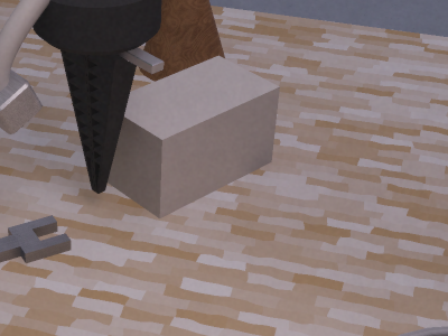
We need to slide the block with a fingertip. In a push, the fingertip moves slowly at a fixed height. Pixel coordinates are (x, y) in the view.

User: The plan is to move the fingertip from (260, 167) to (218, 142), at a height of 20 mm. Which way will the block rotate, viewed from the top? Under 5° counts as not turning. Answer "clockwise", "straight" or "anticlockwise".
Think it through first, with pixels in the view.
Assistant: In the view, it goes mostly left.
The center of mass is at (190, 133). Projected to the push's height, it's at (189, 147).
The push's line passes above the center of mass.
Pushing left, above the center of mass, turns it counterclockwise.
Answer: anticlockwise
